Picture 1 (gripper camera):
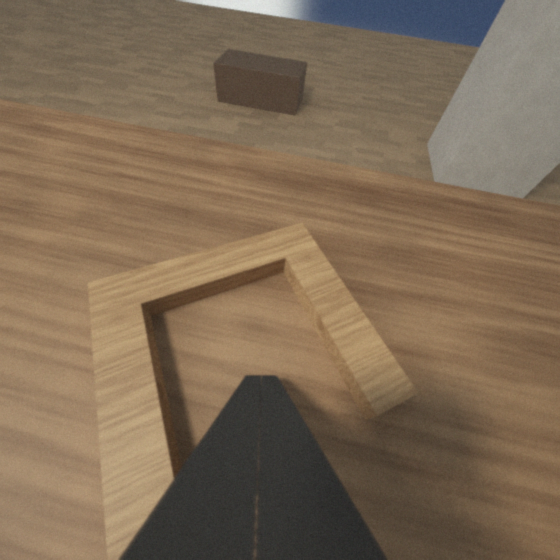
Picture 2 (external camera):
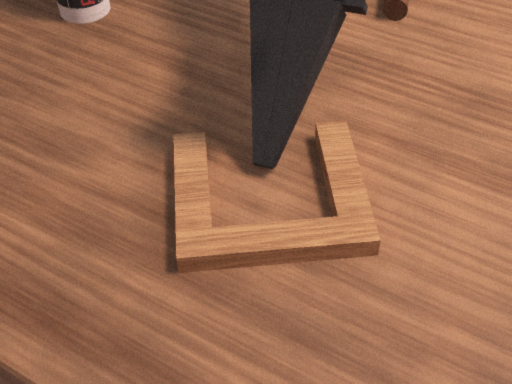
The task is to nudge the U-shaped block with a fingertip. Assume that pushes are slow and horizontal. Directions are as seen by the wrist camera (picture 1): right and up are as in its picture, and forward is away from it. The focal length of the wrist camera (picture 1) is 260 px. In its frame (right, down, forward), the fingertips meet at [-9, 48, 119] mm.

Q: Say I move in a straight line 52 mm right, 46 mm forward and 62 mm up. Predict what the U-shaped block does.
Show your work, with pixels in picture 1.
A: The push goes from [261, 385] to [349, 258].
In picture 1, it goes mostly up.
The center of mass is at [233, 319].
The push's line passes right of the center of mass.
Pushing up, right of the center of mass, turns it counterclockwise.
Answer: It slides, and turns counterclockwise by about 25° (seen from above).

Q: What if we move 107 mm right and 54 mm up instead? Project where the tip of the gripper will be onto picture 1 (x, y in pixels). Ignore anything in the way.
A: [494, 267]

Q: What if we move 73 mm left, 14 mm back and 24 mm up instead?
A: [76, 340]

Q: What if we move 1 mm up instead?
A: [261, 382]
